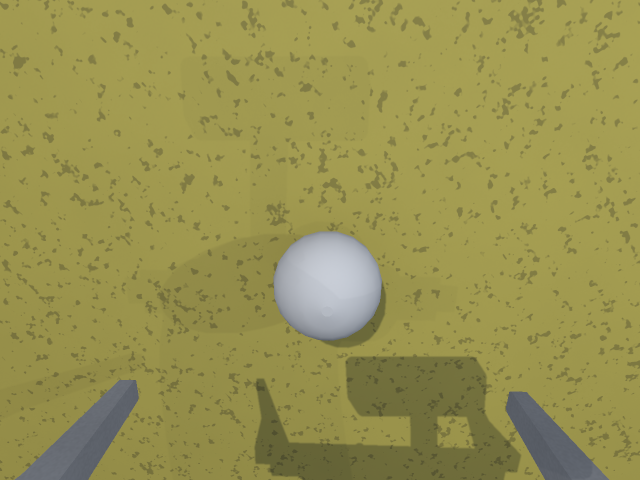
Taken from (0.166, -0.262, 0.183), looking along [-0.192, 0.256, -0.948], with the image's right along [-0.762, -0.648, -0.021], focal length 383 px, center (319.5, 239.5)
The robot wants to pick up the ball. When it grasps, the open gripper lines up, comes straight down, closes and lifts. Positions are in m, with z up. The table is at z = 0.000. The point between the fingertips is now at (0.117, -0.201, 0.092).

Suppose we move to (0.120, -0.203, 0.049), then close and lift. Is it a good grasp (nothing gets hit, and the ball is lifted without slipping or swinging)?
No.

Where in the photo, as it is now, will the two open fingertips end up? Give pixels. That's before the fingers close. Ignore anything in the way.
(183, 307) and (456, 315)

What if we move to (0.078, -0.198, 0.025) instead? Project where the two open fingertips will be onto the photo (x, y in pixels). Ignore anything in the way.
(266, 342) and (493, 348)

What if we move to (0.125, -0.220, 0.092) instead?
(146, 328) and (540, 339)
